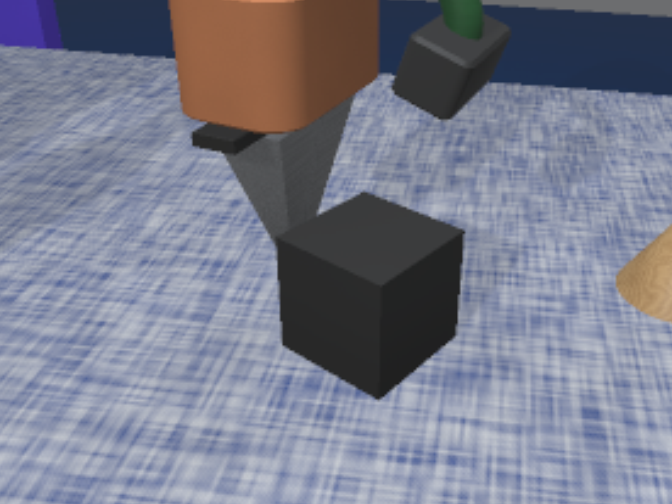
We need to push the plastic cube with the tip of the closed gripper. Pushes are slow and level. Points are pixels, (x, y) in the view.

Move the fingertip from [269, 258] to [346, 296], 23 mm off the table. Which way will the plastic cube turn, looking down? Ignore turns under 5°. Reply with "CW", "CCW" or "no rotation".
CCW

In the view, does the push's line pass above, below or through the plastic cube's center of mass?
Below it

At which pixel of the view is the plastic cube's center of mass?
[371, 289]

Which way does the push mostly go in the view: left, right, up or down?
right
